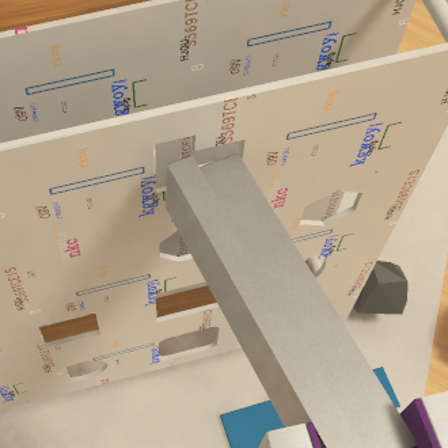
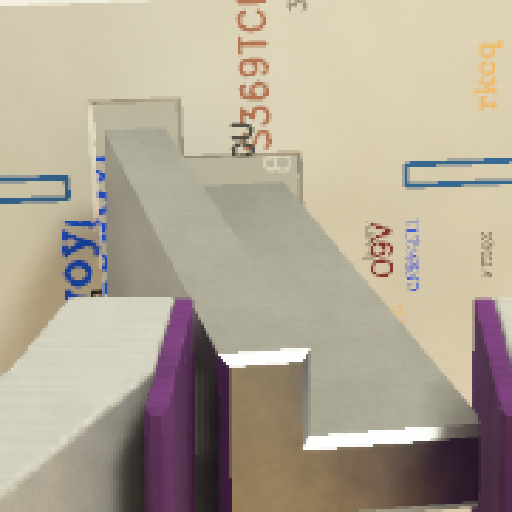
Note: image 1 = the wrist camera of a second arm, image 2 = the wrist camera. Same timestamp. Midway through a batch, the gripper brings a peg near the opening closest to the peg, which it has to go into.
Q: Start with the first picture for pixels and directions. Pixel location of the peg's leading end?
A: [200, 171]
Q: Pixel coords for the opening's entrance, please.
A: [199, 161]
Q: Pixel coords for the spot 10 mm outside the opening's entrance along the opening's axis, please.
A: [209, 191]
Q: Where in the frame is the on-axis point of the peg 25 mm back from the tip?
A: [243, 244]
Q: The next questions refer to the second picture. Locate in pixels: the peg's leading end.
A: [194, 212]
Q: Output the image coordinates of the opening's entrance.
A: [197, 199]
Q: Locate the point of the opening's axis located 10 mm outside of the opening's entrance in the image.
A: [195, 220]
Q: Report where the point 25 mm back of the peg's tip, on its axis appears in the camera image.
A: [227, 267]
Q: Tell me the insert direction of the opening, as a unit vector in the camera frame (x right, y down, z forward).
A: [-0.04, -0.20, 0.98]
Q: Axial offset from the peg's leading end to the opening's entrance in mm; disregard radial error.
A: 2.8 mm
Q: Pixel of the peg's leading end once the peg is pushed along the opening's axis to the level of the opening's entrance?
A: [195, 207]
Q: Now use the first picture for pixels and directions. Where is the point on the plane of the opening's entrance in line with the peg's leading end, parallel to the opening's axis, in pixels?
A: [197, 163]
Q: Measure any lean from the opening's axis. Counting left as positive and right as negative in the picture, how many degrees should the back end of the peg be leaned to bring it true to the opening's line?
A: 10°
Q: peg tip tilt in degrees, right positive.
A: -10
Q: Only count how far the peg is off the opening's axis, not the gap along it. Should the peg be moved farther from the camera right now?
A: No
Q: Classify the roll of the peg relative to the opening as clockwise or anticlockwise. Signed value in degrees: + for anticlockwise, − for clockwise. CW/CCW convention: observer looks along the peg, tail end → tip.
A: -2
